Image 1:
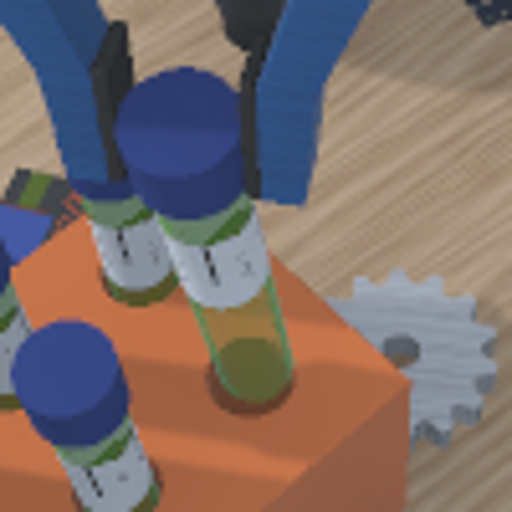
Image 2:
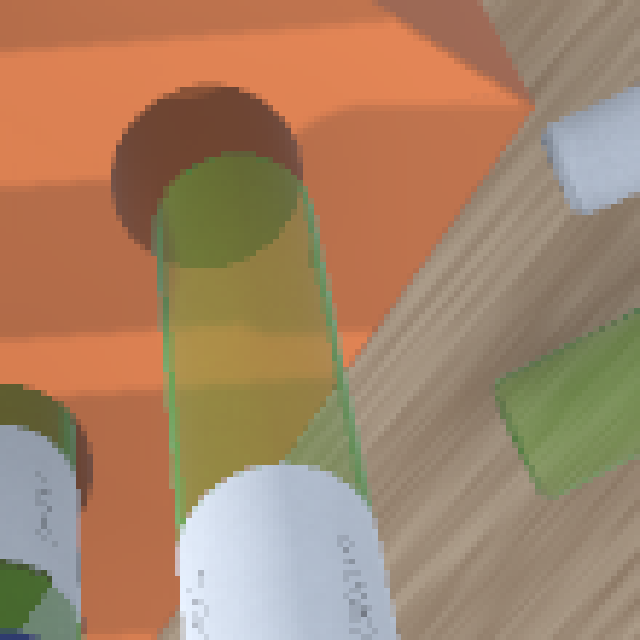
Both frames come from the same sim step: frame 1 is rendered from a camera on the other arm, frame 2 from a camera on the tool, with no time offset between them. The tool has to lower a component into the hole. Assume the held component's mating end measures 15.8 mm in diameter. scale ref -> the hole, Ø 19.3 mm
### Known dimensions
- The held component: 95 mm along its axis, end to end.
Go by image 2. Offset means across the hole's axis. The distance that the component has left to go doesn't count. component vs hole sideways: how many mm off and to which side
1.8 mm, right

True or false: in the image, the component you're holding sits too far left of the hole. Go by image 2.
False

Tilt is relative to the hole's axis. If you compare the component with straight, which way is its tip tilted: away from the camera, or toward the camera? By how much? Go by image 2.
Toward the camera, 6 degrees

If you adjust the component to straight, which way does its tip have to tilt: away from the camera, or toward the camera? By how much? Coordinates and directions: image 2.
Away from the camera, 6 degrees

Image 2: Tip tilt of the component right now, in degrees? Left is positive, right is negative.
-2°

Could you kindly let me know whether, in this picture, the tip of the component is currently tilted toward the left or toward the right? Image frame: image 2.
The tip is tilted toward the right.

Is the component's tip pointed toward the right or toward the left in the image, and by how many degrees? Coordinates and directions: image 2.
Toward the right, 2°

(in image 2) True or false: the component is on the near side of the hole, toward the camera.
False

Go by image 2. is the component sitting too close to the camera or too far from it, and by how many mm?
too far from the camera, 1.7 mm
